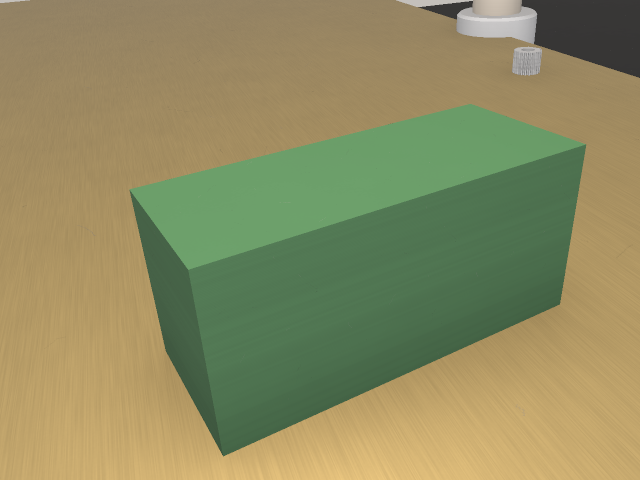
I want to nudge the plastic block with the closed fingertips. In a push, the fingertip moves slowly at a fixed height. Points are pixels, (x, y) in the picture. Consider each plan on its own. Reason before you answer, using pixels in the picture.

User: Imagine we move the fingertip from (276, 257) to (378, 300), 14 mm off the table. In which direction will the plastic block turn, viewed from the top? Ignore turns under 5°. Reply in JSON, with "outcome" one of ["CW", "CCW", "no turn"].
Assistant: Center of mass: (366, 252)
Looking along the push, its line passes 2 mm left of the center of mass.
That leaves almost no lever to turn it.
Answer: {"outcome": "no turn"}

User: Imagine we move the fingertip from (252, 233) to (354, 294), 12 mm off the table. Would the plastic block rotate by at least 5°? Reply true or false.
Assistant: Center of mass: (366, 252)
The line of the push goes through the center of mass.
That leaves almost no lever to turn it.
Answer: false

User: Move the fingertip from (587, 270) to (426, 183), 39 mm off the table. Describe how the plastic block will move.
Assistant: Center of mass: (366, 252)
Looking along the push, its line passes 51 mm right of the center of mass.
Pushing on the right turns it counterclockwise.
Answer: It slides, and turns counterclockwise by about 40° (seen from above).

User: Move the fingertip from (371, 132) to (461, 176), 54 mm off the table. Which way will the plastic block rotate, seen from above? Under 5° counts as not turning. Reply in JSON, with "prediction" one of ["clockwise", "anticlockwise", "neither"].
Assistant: Center of mass: (366, 252)
Looking along the push, its line passes 45 mm left of the center of mass.
Pushing on the left turns it clockwise.
Answer: {"prediction": "clockwise"}

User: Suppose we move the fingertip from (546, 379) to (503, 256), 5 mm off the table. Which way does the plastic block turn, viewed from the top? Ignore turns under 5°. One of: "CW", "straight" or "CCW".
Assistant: Center of mass: (366, 252)
Looking along the push, its line passes 61 mm right of the center of mass.
Pushing on the right turns it counterclockwise.
Answer: CCW
